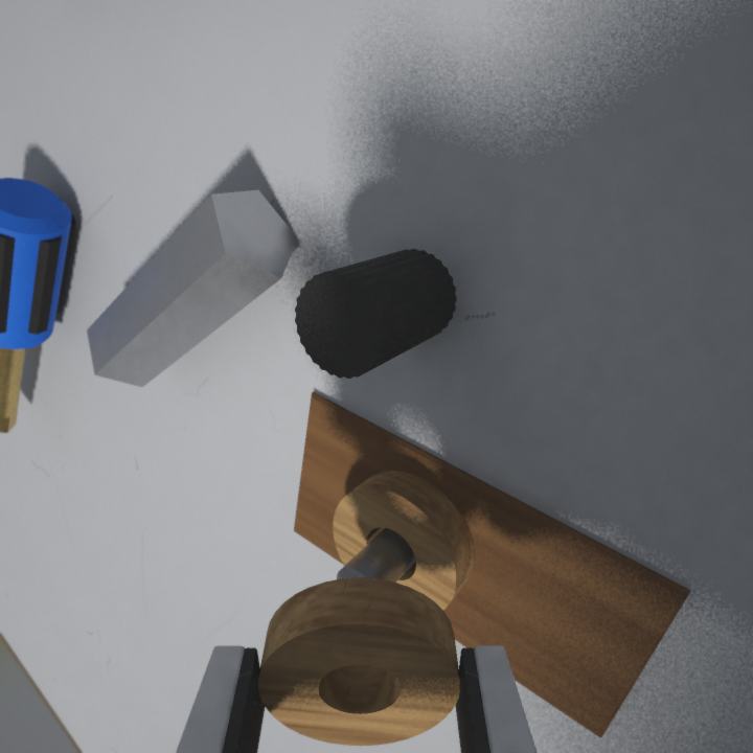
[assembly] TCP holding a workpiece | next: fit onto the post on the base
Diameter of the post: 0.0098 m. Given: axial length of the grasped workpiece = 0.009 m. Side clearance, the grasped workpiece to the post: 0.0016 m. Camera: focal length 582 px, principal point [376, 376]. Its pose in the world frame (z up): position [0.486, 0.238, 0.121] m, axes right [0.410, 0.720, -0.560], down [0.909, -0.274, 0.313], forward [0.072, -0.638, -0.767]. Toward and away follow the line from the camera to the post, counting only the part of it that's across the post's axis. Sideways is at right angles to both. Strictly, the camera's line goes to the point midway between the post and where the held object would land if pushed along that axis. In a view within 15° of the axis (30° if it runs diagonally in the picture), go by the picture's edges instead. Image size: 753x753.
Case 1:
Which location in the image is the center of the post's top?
[355, 589]

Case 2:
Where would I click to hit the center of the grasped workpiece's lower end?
[360, 641]

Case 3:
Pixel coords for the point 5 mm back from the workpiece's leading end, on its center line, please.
[359, 668]

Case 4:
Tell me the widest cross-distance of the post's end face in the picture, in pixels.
50

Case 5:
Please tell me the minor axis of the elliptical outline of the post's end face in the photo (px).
30

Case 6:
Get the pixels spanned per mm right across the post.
5.1

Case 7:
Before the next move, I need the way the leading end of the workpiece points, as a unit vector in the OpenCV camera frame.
[0.00, -0.50, 0.87]

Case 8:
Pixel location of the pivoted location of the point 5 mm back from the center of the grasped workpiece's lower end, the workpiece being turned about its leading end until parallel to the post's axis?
[342, 661]

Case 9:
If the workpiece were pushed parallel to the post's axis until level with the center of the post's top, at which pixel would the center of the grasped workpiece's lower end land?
[402, 593]

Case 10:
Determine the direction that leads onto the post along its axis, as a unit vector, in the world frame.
[0.00, 0.00, -1.00]

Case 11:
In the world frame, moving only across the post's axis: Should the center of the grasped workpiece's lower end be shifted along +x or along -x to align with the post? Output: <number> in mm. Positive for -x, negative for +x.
2

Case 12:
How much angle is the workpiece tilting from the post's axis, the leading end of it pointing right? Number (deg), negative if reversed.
-33

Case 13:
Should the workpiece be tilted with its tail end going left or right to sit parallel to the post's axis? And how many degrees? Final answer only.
33° left

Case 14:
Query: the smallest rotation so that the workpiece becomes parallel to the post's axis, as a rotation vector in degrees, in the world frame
[25, -24, 0]

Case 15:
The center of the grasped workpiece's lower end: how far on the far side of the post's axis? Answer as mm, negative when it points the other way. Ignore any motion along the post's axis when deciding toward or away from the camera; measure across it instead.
-9
